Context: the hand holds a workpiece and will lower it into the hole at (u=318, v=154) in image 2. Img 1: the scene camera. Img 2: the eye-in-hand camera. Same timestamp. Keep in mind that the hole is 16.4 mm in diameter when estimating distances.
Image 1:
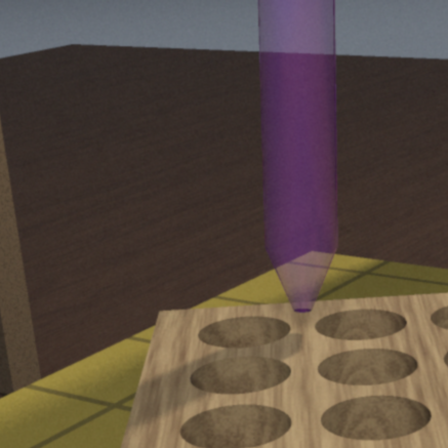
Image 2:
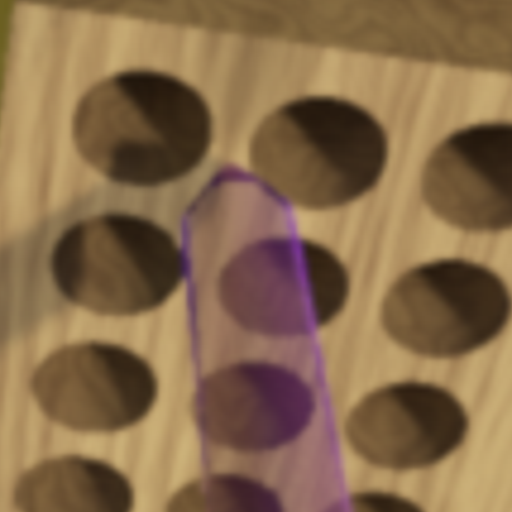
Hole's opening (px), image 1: (360, 324)
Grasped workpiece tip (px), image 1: (302, 310)
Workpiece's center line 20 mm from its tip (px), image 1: (300, 195)
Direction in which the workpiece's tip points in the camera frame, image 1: [0.00, 0.95, 0.30]
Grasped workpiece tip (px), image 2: (230, 174)
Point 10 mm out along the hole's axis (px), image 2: (323, 206)
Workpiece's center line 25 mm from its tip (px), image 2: (249, 304)
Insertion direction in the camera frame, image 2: [-0.01, -0.59, 0.81]
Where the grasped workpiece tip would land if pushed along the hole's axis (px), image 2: (230, 154)
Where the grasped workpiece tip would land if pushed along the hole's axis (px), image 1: (304, 331)
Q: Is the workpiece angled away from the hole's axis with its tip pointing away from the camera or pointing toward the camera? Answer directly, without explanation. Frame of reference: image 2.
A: Away
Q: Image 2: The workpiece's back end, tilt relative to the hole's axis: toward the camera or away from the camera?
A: Toward
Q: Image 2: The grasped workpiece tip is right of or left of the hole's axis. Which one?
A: Left
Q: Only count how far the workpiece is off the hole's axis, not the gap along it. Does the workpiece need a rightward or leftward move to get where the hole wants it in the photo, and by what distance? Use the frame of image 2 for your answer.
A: Rightward, 10.2 mm
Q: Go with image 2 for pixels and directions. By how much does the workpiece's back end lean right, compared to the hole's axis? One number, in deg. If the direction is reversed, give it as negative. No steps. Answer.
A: 4
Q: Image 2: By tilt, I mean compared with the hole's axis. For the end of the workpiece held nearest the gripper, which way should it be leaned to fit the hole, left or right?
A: left
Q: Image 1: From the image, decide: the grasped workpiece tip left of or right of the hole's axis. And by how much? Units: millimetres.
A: 10.1 mm left
